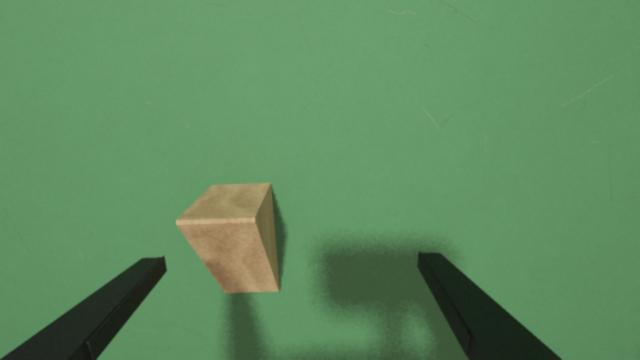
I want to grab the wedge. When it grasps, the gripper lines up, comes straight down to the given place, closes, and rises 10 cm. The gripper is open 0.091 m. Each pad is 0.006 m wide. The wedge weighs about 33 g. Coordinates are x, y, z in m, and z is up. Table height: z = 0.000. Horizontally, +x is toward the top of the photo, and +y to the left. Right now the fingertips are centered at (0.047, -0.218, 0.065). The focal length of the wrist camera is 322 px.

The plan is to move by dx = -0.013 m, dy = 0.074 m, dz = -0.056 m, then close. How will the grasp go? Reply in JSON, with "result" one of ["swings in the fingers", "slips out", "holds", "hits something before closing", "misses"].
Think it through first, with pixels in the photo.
Open fingertips: (77, 230) and (246, 227)
Their height above the table: 0.009 m
Way in: a finger hits the wedge at (234, 246).
Answer: {"result": "hits something before closing"}
